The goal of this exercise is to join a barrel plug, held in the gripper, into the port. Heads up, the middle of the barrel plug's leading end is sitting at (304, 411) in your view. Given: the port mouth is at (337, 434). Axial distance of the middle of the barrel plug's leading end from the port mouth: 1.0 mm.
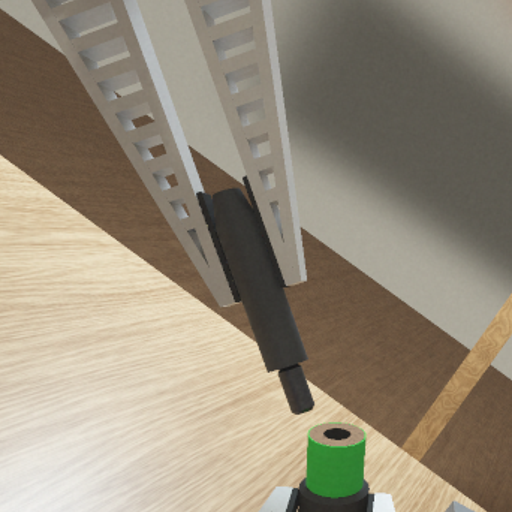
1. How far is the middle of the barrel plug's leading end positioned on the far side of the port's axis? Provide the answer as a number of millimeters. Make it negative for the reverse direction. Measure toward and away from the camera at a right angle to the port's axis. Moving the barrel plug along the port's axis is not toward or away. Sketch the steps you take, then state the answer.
Tip at (304, 411), port at (337, 434)
Gap along the axis ≈ 1.0 mm
Pushed straight in, it lands at (304, 415)
Its miss has a component of 17.4 px further from the camera
Scale that way ≈ 1.89 px/mm
Offset = 17.4 / 1.89 = 9.2 mm
=> 9.2
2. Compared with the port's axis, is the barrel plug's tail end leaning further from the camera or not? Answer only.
Yes
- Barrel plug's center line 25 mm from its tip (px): (266, 305)
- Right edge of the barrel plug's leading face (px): (312, 409)
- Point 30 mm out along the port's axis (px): (344, 298)
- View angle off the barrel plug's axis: 84°
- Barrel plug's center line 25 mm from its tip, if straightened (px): (307, 304)
